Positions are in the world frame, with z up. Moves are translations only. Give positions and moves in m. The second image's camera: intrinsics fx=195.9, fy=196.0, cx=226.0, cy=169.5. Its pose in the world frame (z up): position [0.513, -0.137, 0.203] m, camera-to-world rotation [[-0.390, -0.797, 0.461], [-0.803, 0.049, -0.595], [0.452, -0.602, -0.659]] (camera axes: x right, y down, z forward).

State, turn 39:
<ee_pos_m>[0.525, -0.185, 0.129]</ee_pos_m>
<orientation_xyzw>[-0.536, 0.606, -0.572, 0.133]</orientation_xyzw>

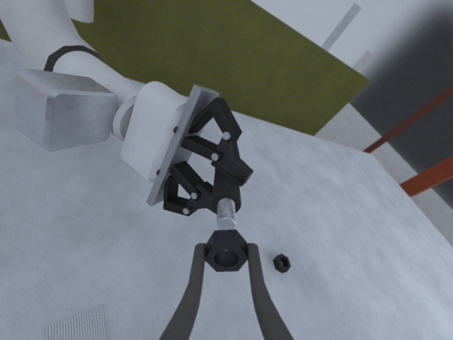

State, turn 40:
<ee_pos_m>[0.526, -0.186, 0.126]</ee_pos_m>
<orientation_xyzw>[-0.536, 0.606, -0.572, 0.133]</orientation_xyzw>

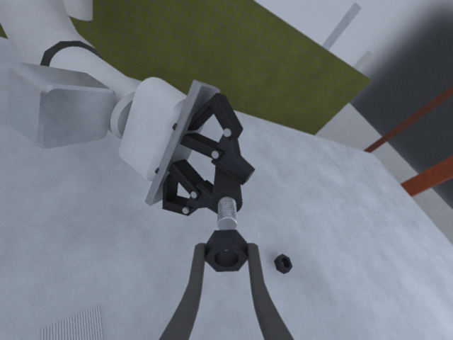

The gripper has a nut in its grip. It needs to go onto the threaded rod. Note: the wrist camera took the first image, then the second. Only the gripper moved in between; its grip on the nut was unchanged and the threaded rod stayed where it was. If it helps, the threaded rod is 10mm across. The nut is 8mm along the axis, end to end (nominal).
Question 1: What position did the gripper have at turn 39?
[0.525, -0.185, 0.129]
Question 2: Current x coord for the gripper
0.526
